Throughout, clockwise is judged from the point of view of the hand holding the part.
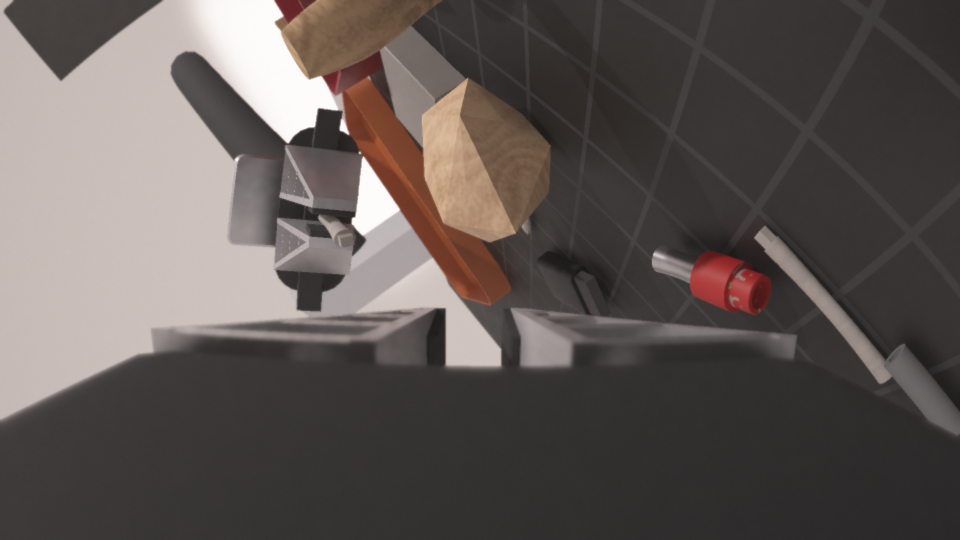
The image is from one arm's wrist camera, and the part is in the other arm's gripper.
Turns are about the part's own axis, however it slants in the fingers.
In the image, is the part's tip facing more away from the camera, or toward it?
toward
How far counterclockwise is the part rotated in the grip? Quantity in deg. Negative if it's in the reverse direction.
-17
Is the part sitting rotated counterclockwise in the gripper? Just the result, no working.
no
